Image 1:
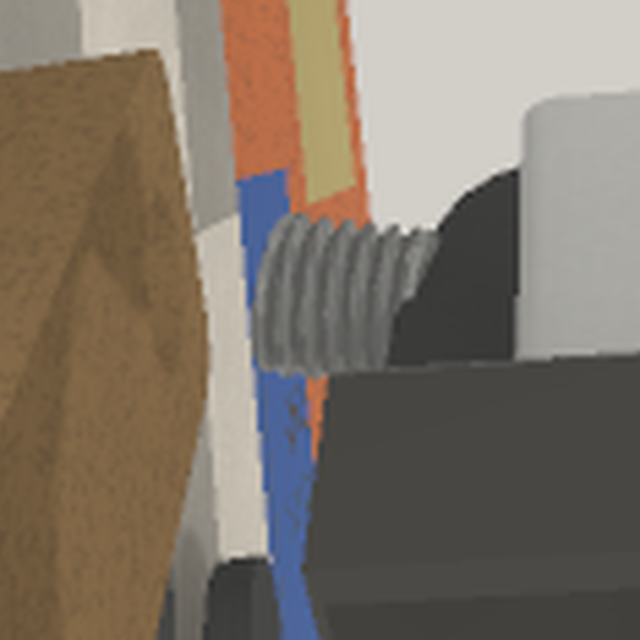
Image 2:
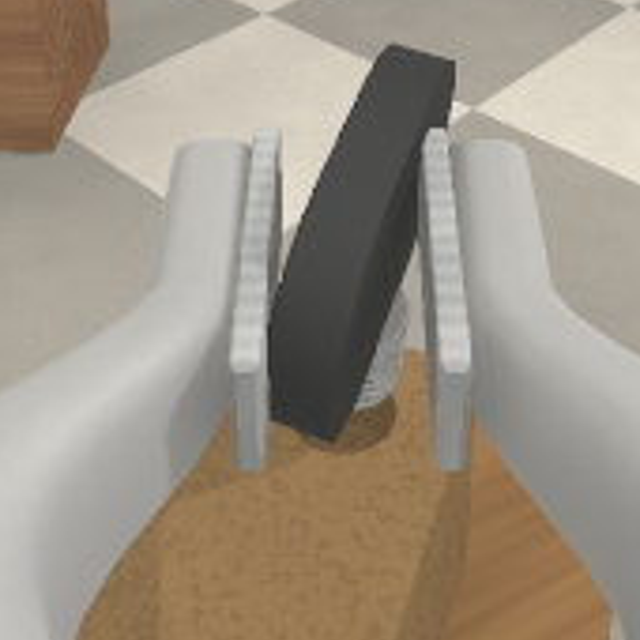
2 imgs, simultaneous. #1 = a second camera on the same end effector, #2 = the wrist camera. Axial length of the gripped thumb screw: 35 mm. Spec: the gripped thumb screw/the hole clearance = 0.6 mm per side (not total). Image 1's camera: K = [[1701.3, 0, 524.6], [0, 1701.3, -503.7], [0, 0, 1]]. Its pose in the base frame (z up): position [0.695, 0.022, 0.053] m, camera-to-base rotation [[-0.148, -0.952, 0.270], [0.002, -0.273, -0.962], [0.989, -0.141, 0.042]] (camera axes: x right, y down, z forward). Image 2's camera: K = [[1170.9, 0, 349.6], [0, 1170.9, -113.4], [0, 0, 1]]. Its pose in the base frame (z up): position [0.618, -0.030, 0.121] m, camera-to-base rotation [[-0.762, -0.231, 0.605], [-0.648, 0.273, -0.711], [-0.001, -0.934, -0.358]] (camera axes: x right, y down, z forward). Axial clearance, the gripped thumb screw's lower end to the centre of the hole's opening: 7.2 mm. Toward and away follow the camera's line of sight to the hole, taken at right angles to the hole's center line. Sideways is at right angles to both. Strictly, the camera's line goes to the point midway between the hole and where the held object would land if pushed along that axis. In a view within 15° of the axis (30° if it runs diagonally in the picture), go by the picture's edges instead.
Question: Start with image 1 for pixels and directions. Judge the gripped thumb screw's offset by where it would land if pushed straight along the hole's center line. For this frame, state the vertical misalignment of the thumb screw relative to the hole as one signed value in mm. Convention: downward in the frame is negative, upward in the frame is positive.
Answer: -1.6 mm
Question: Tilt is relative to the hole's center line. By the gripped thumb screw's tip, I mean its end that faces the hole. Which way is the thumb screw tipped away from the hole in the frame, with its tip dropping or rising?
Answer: rising
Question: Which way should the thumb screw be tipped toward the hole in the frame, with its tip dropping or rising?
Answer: dropping
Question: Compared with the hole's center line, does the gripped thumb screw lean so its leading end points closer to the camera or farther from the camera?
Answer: Farther
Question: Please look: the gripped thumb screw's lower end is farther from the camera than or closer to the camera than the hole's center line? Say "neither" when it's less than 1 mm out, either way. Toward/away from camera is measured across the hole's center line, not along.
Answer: neither
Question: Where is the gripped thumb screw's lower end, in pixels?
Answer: (275, 290)
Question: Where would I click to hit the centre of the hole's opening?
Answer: (165, 281)
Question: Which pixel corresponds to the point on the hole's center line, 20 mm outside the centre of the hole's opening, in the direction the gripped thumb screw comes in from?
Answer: (463, 233)
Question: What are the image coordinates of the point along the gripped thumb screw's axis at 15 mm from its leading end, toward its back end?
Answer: (497, 319)
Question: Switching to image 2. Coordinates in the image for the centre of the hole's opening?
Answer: (342, 410)
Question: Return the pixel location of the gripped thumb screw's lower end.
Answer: (351, 365)
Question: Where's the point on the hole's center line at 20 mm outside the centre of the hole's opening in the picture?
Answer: (341, 251)
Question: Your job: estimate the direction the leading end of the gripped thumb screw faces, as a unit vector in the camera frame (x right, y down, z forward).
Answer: [-0.06, 0.79, 0.61]
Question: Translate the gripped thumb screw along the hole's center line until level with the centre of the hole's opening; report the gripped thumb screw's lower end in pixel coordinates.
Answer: (351, 420)
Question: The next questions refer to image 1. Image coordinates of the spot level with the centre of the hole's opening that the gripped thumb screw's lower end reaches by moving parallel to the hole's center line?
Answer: (166, 308)
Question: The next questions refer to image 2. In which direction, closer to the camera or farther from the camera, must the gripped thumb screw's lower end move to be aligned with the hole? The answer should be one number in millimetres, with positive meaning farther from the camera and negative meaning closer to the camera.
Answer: 1.3
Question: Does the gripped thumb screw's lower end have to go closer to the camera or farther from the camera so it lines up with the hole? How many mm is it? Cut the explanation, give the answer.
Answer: Farther, 1.3 mm
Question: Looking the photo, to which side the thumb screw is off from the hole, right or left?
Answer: Right
